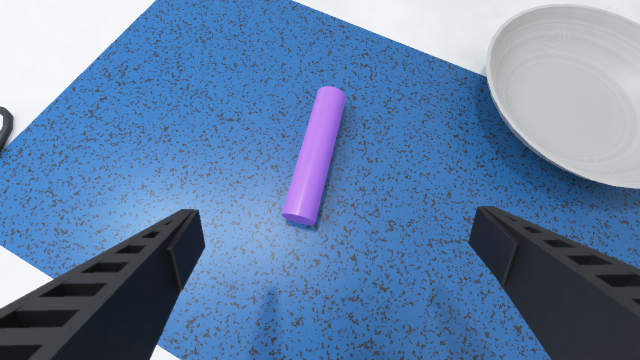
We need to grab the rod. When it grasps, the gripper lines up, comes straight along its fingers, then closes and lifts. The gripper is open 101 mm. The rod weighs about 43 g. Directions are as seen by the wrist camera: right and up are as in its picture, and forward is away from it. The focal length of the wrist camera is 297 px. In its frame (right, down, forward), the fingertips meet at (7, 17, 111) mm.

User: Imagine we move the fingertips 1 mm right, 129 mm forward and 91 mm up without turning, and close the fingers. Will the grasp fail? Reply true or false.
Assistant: false

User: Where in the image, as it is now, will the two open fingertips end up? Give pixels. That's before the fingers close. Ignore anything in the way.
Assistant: (267, 89) and (391, 89)

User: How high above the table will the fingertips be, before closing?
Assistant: 17 mm

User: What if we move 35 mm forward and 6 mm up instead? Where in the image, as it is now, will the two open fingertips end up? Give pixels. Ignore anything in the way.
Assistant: (230, 204) and (436, 202)

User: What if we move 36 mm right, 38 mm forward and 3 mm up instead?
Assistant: (305, 210) and (504, 208)

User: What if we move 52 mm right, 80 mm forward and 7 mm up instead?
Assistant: (333, 196) and (488, 195)

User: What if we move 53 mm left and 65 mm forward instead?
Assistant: (157, 210) and (328, 208)

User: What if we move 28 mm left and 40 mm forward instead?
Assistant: (179, 215) and (378, 213)

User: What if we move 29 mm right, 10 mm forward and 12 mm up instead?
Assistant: (285, 195) and (530, 193)

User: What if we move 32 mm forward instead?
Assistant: (229, 217) and (438, 215)
